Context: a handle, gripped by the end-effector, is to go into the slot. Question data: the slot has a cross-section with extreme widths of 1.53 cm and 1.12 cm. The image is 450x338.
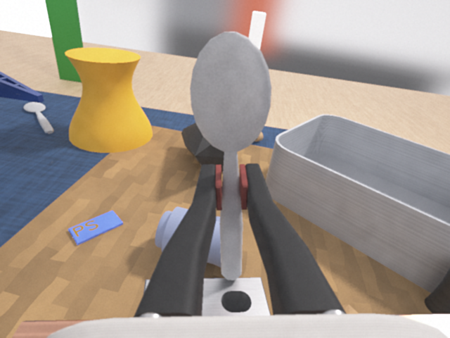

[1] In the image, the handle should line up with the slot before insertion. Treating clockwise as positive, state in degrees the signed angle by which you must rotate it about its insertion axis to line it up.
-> -9°

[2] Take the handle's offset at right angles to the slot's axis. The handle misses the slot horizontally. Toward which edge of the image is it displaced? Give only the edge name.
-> left

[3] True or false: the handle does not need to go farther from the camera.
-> True

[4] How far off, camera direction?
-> 12 mm too far from the camera.

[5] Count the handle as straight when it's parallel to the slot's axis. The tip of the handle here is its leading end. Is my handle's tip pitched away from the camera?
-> Yes.

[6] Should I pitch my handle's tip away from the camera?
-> No.

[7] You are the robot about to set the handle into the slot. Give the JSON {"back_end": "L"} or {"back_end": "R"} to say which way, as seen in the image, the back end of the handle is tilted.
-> {"back_end": "L"}
